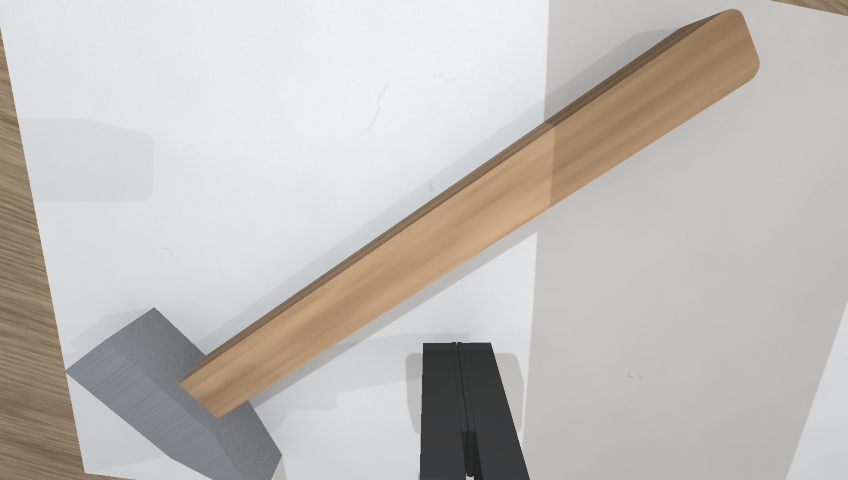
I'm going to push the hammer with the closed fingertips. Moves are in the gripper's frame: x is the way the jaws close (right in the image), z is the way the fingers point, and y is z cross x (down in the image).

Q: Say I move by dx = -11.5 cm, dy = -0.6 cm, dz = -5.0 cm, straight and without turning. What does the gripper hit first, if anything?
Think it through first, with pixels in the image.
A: Path of the gripper's tip: (456, 360) to (29, 468)
Height above the table: 0.8 cm to 5.8 cm
Nothing is in the way.
Answer: Nothing
